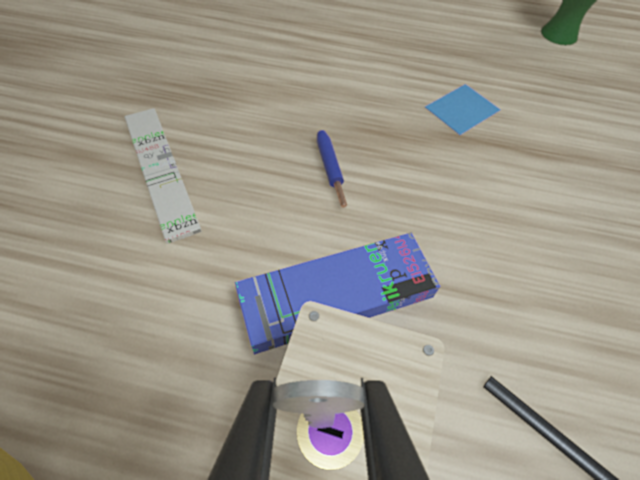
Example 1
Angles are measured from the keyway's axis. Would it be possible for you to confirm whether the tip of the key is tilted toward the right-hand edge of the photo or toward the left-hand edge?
It is tilted toward the right-hand edge.

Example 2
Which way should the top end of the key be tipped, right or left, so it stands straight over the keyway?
It should be tipped right.

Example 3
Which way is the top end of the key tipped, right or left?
It's tipped left.

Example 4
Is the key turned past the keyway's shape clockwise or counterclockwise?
counterclockwise

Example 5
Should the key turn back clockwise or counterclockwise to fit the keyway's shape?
clockwise

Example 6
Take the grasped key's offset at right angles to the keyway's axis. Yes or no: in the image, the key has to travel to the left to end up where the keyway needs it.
No
